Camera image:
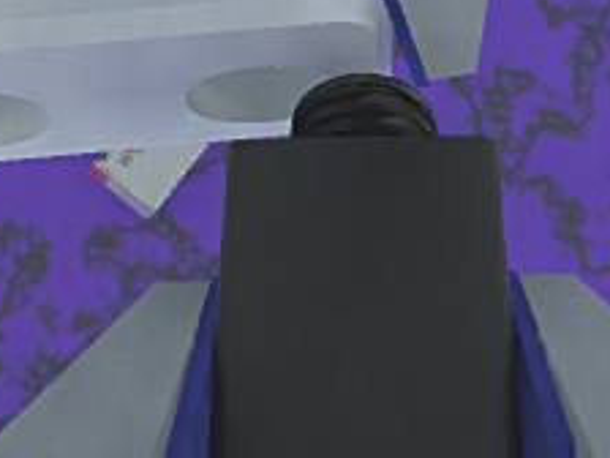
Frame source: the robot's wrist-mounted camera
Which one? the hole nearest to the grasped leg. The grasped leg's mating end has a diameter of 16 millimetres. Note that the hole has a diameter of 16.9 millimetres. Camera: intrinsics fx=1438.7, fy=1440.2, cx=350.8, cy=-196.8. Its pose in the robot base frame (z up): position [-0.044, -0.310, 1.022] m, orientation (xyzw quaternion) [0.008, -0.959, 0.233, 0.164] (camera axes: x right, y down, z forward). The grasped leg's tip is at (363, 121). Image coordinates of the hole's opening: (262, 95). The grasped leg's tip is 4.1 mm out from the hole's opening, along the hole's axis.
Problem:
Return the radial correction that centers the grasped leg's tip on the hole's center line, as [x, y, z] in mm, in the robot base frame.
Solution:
[9.9, 0.4, -4.0]
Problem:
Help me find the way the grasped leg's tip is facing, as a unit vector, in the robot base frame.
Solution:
[-0.20, -0.88, -0.43]
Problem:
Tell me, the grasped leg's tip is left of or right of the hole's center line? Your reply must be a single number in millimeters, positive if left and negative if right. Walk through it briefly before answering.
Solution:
Tip at (363, 121), hole at (262, 95)
Gap along the axis ≈ 4.1 mm
Pushed straight in, it lands at (359, 85)
Its miss has a component of 98.2 px right
Scale that way ≈ 9.2 px/mm
Offset = 98.2 / 9.2 = 10.7 mm
Answer: -10.7
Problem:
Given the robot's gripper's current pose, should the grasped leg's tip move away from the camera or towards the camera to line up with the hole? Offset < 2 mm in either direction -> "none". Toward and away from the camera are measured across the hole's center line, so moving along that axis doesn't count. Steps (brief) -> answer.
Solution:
Tip at (363, 121), hole at (262, 95)
Gap along the axis ≈ 4.1 mm
Pushed straight in, it lands at (359, 85)
Its miss has a component of 2.2 px towards the camera
Scale that way ≈ 3.34 px/mm
Offset = 2.2 / 3.34 = 0.7 mm
Answer: none
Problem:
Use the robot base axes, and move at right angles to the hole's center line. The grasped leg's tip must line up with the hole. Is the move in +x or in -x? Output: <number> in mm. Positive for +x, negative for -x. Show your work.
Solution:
Move right ≈ -10.7 mm, along [-0.95, -0.03, 0.32]
Move away from the camera ≈ 0.7 mm, along [-0.32, 0.09, -0.94]
x: -10.7 × -0.95 + 0.7 × -0.32 = 9.9 mm
Answer: 9.9
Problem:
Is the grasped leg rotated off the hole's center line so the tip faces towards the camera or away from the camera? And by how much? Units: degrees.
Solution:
away, 23 degrees
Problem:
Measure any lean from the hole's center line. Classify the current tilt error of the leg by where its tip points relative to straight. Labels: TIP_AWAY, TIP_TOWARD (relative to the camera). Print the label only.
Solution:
TIP_AWAY
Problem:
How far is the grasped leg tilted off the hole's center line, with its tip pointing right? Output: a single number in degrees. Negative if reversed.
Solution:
5
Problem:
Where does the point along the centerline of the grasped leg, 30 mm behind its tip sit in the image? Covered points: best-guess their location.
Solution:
(366, 372)
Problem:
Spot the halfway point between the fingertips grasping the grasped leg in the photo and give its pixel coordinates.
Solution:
(366, 364)
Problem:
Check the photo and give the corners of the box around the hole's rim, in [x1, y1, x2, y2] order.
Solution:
[184, 66, 338, 123]
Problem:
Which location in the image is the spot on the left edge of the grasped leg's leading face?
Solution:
(296, 123)
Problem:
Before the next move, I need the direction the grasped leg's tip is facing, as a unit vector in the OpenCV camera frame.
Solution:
[0.00, -0.57, 0.82]
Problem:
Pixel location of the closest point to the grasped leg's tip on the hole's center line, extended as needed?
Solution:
(264, 132)
